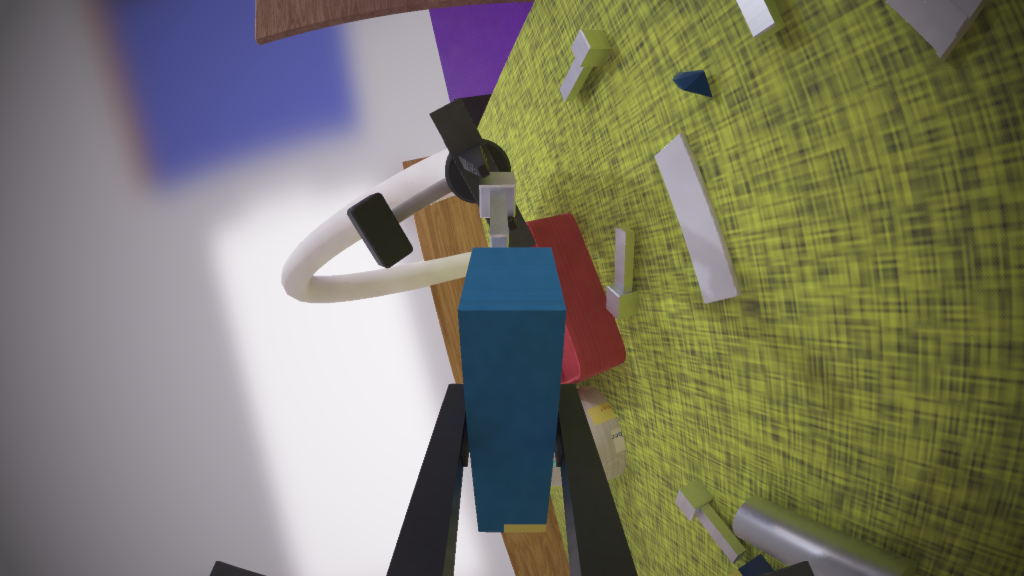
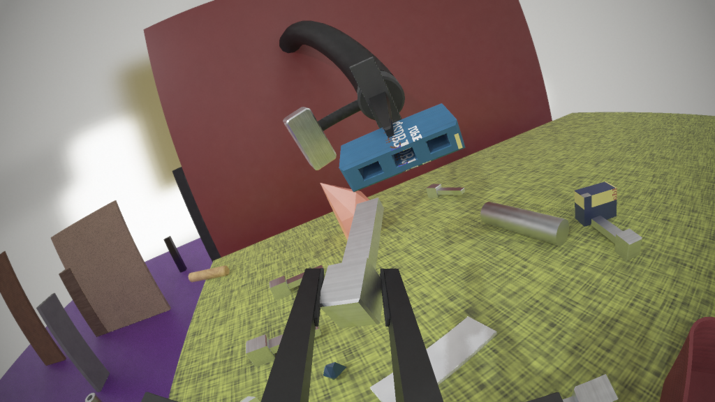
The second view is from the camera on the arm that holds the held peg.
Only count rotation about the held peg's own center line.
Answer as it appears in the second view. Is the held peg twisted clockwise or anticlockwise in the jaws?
Anticlockwise
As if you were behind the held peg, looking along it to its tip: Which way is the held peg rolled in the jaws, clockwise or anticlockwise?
Anticlockwise
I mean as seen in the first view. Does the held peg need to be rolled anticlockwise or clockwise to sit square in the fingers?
Anticlockwise
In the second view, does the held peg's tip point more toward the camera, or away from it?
Away
